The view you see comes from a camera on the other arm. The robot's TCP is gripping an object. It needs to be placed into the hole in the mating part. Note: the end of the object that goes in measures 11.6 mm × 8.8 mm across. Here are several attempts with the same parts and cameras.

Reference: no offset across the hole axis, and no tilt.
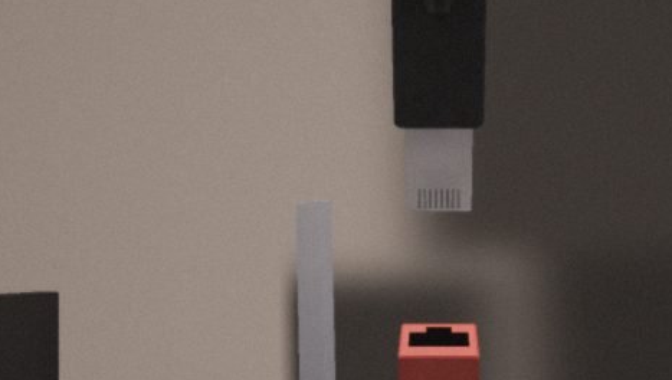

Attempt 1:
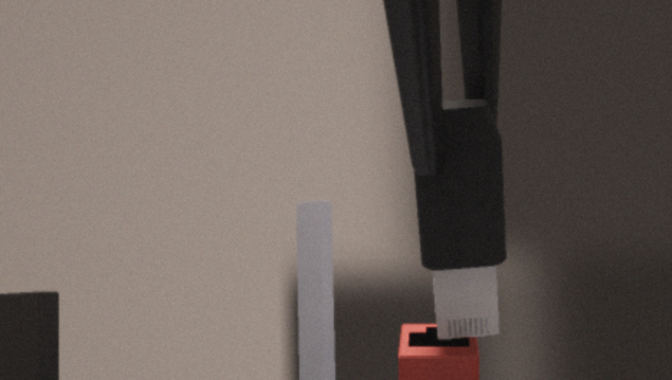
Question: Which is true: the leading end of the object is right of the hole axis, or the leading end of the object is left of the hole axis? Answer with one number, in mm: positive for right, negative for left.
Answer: 5.5
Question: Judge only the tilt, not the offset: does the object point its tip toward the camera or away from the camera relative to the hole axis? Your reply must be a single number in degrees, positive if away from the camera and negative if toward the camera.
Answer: 2
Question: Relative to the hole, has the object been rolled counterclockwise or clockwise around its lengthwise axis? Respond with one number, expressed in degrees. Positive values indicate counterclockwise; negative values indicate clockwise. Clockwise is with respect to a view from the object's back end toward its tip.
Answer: 3
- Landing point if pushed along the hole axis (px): (467, 339)

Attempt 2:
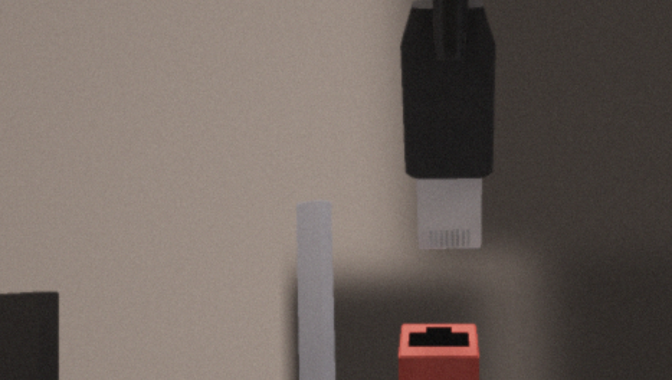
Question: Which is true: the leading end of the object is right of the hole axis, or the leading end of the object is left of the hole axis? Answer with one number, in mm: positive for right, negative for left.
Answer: 2.0
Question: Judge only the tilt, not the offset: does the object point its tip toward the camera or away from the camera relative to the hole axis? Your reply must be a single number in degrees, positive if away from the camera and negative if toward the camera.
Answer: 9
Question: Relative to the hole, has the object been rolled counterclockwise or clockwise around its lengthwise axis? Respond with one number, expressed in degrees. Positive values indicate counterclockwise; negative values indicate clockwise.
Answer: 0
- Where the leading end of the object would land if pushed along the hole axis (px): (449, 332)

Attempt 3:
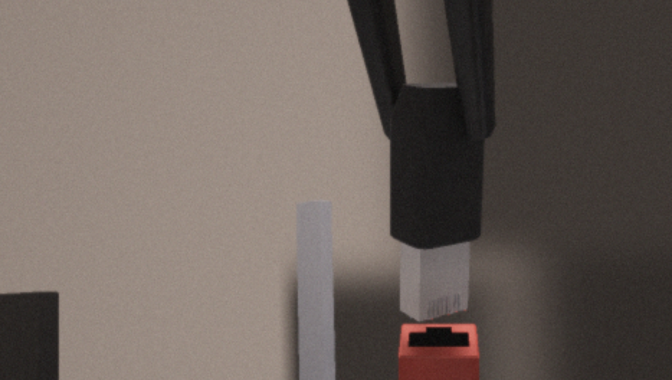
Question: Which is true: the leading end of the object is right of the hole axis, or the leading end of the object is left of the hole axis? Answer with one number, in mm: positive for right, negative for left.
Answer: -0.9
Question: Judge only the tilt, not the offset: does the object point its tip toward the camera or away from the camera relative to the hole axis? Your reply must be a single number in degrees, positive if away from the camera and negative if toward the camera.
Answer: -1
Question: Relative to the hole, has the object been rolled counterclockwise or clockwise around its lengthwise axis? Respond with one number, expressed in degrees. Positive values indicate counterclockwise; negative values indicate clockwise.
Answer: 36
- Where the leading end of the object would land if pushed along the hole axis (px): (434, 332)

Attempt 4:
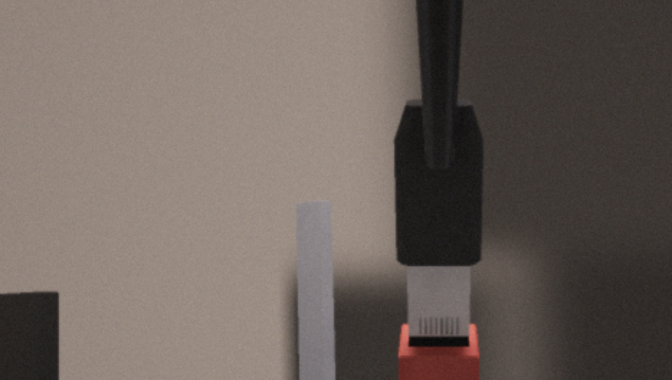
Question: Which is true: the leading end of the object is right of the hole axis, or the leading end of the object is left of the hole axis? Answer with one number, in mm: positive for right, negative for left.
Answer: 0.0
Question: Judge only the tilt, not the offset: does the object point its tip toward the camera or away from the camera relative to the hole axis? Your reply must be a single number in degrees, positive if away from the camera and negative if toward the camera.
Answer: 0
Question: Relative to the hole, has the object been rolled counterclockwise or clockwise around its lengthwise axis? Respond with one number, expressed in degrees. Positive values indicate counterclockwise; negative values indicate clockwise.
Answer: 0
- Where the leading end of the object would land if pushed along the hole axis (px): (438, 339)

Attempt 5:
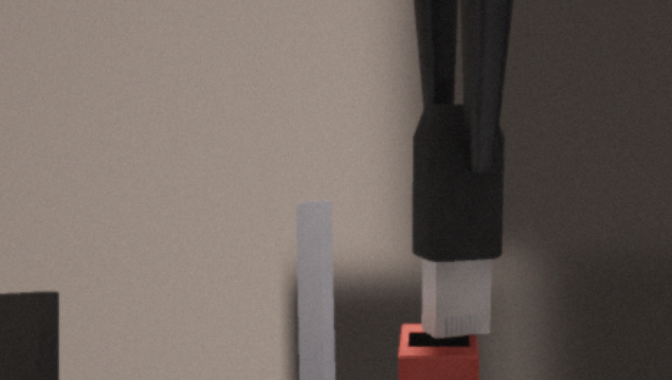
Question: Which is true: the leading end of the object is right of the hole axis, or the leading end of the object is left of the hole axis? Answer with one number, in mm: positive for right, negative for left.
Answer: 3.3
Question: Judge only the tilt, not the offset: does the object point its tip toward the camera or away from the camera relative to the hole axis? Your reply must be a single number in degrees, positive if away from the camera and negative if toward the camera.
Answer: -10
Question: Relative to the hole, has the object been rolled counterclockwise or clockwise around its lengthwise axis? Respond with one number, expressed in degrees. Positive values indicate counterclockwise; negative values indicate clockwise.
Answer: 24
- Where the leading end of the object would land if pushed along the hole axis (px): (455, 337)

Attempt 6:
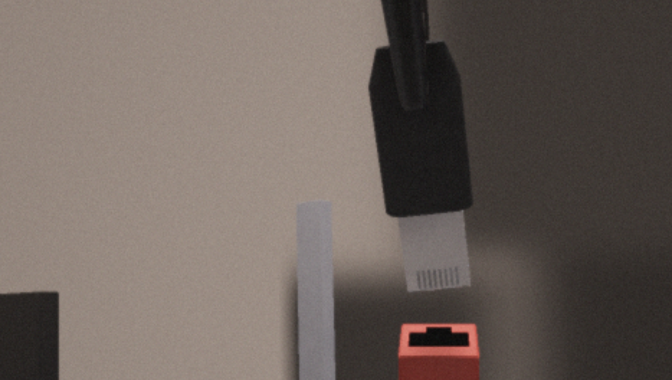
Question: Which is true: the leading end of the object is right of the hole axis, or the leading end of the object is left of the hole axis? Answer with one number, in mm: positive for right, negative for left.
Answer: 0.1
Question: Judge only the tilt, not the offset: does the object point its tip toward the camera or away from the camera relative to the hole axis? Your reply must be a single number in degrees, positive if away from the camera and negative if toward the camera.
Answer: 0
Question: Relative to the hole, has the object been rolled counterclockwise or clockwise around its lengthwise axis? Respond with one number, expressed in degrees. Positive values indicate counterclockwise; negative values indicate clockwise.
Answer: 0
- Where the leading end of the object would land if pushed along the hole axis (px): (439, 342)

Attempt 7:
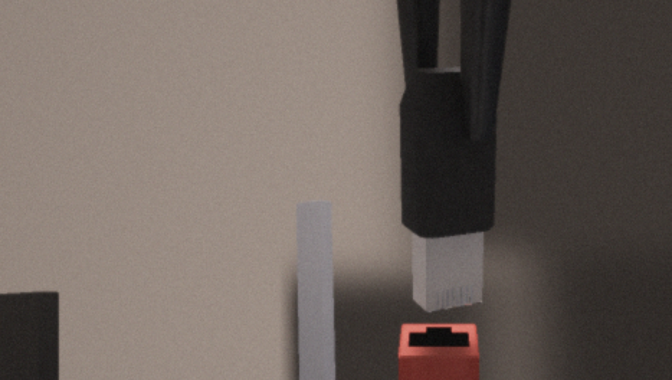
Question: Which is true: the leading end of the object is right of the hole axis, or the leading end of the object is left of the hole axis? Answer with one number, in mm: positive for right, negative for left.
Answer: 1.6
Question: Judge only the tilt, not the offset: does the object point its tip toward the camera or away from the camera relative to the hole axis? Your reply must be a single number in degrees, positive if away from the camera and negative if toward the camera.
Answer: 0
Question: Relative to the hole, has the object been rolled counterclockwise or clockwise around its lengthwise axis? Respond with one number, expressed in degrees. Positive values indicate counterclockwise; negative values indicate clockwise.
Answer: 24
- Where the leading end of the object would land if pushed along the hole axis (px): (447, 337)
